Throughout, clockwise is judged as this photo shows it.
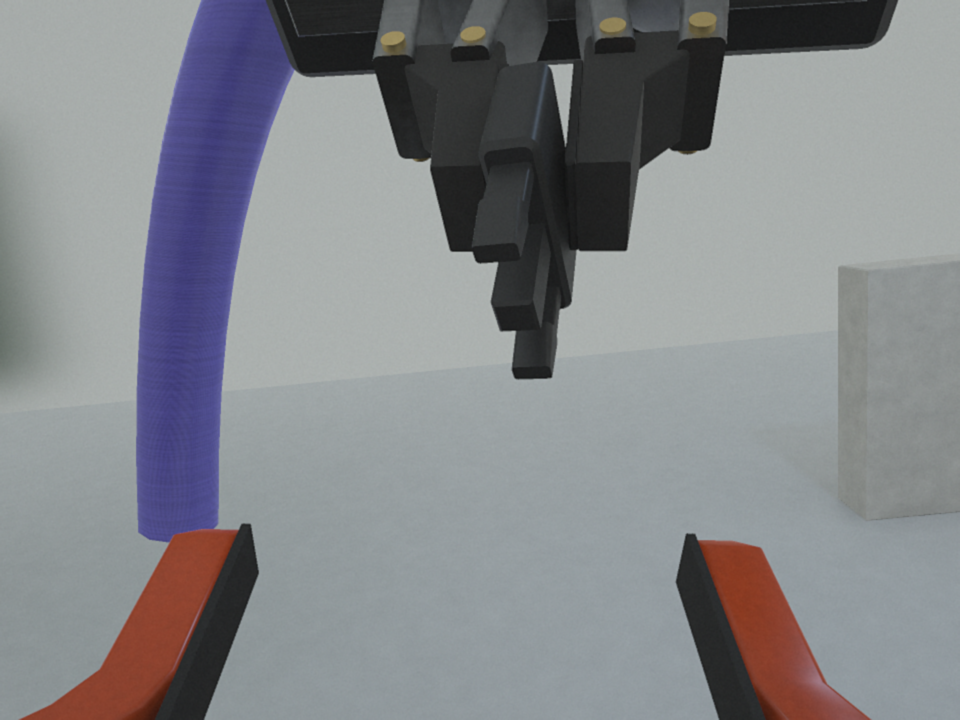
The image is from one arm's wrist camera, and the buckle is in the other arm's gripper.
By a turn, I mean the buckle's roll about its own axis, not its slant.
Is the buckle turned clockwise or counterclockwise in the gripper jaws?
counterclockwise
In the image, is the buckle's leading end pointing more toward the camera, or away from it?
toward
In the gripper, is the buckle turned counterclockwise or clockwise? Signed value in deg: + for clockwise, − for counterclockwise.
-6.8
